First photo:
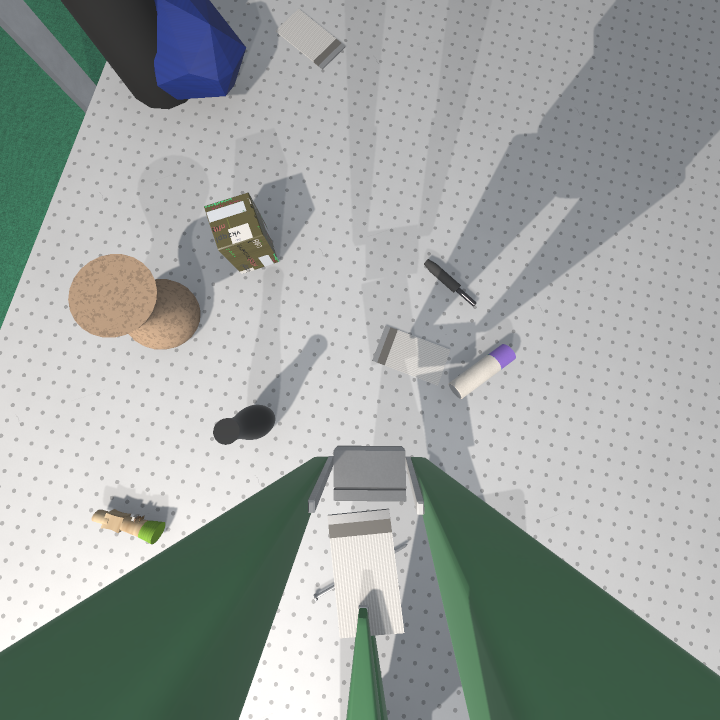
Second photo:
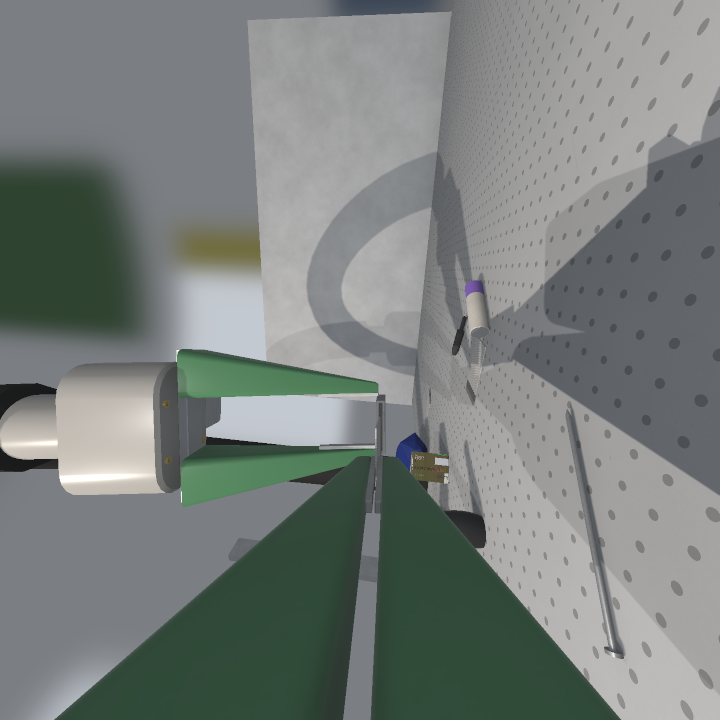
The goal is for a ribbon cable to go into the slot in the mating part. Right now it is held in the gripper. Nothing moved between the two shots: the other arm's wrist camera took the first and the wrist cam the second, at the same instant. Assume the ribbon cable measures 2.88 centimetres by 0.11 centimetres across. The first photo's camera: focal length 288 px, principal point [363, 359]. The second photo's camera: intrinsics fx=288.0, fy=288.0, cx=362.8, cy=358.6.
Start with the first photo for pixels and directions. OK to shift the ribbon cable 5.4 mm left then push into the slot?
Not yet. That move goes the wrong way. Tilt the ribbon cable's tail end 6° left, pivoting on its leading end. Move the ribbon cable 5.4 mm right. Then guide it straight in.

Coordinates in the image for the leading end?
[358, 512]

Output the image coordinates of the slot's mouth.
[369, 499]

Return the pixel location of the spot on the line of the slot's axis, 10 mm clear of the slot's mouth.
[370, 521]

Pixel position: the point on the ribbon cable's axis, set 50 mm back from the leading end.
[371, 629]

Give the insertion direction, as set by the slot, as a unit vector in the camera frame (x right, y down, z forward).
[-0.01, -1.00, 0.08]

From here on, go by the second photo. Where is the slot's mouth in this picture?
[380, 427]

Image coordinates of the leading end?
[380, 438]

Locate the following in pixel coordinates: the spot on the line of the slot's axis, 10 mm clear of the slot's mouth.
[380, 431]

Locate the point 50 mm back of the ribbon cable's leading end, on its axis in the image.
[376, 461]

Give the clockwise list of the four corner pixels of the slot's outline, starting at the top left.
[379, 403], [382, 403], [382, 450], [379, 450]

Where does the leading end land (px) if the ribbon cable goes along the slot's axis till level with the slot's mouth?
[380, 435]

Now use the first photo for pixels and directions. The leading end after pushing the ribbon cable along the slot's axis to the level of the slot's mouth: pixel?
[358, 499]
